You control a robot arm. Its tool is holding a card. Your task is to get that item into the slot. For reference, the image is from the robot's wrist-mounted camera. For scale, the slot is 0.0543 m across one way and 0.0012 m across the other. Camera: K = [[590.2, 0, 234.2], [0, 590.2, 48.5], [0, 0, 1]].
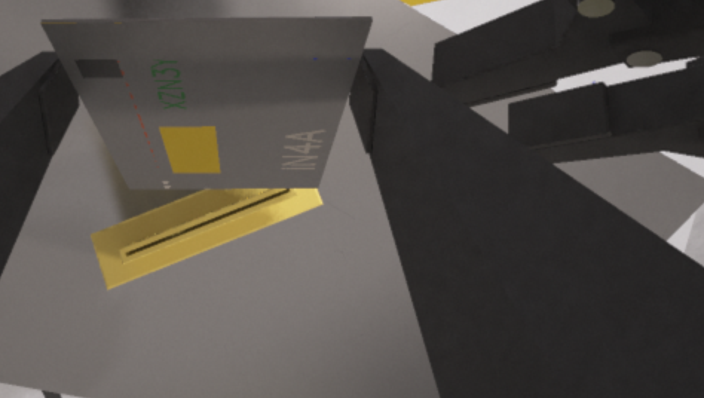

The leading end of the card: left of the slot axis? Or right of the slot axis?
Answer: Right
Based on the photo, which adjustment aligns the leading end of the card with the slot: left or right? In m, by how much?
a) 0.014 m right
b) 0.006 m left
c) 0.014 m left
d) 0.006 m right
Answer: b
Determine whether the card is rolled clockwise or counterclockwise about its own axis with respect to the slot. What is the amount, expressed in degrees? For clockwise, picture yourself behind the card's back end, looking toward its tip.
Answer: Clockwise, 21°
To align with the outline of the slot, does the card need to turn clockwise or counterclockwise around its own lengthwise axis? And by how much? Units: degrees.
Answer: Counterclockwise, 21°
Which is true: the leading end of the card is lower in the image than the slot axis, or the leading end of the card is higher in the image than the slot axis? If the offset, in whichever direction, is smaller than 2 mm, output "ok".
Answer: Higher
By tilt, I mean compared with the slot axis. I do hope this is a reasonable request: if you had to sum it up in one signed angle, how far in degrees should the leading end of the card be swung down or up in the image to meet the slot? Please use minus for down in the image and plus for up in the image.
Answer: +18°
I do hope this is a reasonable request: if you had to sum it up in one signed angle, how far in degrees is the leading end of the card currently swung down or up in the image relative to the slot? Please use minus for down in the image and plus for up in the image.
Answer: -18°
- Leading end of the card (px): (223, 187)
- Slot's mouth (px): (208, 222)
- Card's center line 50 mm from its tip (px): (215, 113)
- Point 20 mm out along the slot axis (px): (202, 226)
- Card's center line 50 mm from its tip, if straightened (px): (209, 187)
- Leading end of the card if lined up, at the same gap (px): (203, 225)
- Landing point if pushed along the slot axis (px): (226, 187)
